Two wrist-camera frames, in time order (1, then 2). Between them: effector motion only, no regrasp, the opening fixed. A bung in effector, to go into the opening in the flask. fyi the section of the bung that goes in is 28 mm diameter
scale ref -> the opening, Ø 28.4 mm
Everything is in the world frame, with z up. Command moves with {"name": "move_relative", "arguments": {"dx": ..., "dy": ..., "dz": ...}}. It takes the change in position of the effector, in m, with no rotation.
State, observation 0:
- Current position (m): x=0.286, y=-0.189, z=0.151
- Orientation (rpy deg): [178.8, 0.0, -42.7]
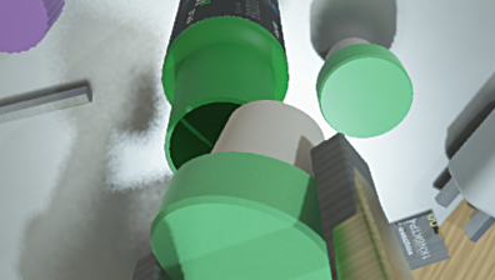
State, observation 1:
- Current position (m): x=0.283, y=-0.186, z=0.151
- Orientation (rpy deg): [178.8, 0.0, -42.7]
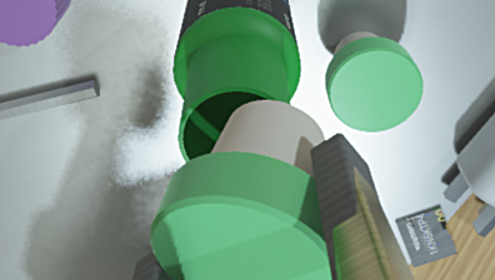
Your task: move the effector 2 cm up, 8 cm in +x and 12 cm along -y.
{"name": "move_relative", "arguments": {"dx": 0.080, "dy": -0.120, "dz": 0.020}}
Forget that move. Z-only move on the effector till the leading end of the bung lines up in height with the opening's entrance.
{"name": "move_relative", "arguments": {"dx": 0.000, "dy": 0.000, "dz": -0.011}}
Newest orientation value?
[178.8, 0.0, -42.7]
